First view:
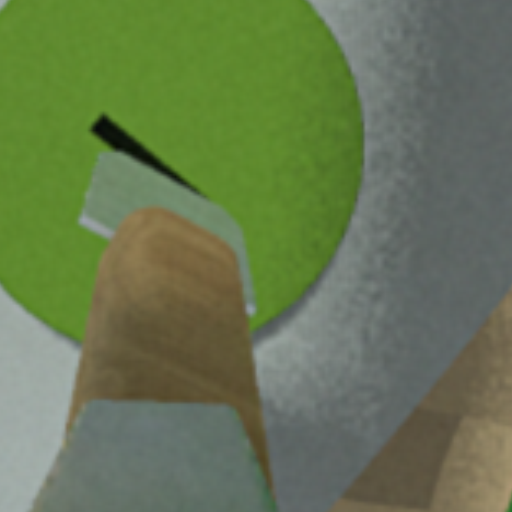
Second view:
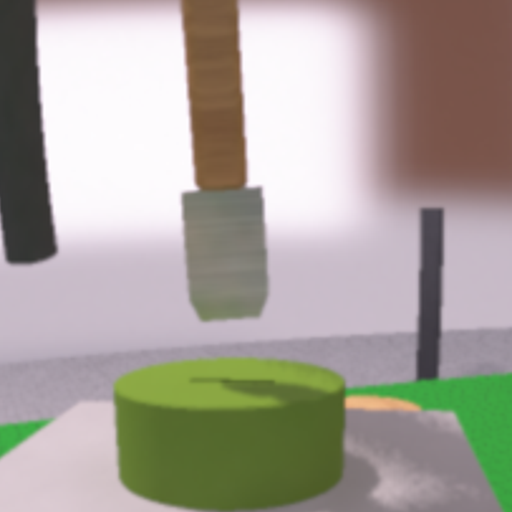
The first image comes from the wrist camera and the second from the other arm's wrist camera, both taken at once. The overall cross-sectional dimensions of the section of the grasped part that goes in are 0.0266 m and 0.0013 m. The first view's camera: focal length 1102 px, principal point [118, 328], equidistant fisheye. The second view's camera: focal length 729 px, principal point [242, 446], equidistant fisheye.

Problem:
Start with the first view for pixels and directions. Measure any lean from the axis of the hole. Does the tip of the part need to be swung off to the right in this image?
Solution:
No.
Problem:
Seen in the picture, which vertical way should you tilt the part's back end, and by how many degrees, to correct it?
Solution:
Up, 9°
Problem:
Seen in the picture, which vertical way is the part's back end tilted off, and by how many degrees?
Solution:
Down, 9°
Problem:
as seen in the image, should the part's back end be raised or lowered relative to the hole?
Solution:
it should be raised.
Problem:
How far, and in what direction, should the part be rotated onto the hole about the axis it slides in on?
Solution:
11 degrees clockwise
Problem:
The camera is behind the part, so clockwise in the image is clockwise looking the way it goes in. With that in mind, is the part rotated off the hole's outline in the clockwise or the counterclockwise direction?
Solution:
It's rotated off in the counterclockwise direction.
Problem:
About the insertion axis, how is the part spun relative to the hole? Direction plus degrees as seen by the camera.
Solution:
CCW 11°
